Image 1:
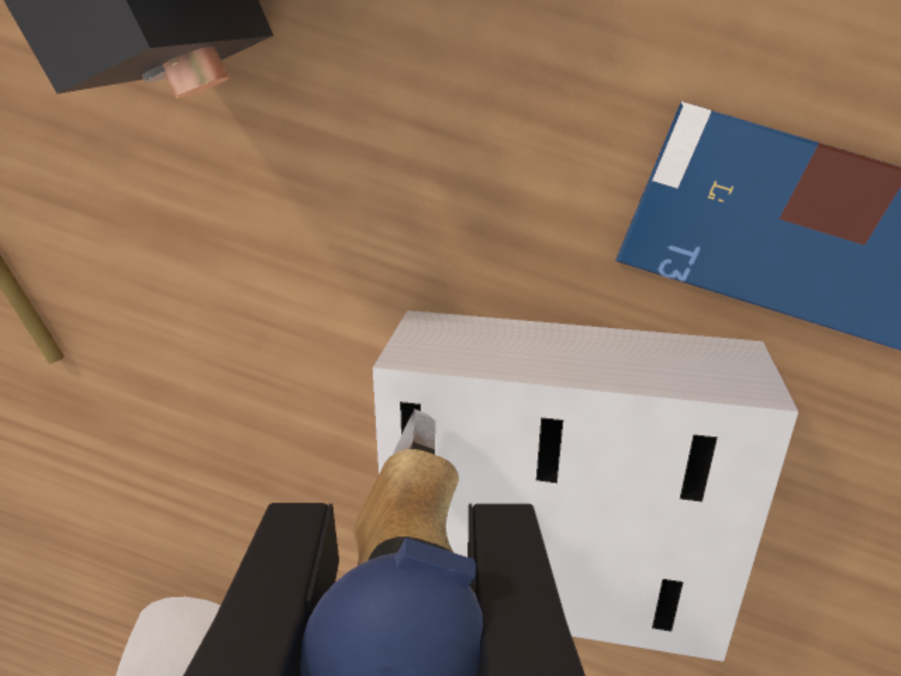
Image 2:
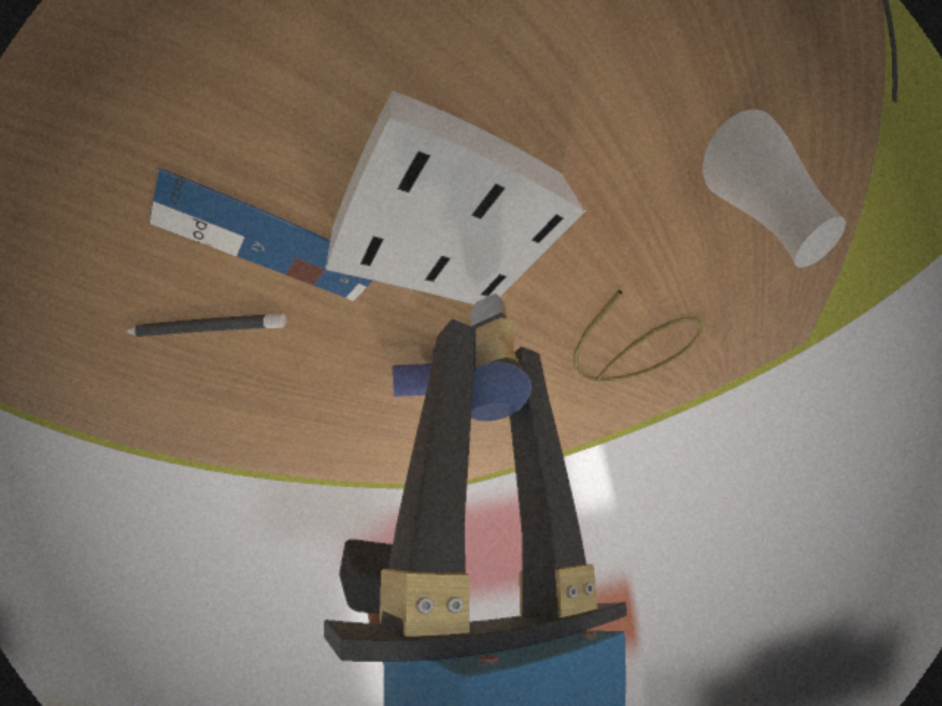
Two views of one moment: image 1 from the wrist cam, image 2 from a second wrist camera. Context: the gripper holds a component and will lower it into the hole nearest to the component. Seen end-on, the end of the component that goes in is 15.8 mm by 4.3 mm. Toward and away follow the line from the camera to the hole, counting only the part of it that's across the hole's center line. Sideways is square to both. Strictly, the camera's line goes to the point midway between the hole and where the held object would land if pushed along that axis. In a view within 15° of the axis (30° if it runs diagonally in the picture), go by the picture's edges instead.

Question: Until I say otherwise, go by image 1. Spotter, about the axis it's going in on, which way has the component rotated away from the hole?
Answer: Clockwise
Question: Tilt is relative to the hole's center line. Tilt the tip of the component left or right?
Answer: Right
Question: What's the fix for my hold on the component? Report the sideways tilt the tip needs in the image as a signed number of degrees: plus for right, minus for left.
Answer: 10.9°
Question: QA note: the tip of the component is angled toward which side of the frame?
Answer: Left
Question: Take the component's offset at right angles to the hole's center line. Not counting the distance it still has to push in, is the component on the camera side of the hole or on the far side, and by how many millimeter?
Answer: On the camera side, 4.7 mm.
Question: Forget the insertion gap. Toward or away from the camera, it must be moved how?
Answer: Away from the camera
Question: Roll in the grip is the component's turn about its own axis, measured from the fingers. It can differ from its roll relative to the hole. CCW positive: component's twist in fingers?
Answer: -23.7°
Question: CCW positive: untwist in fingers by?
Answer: +23.7°
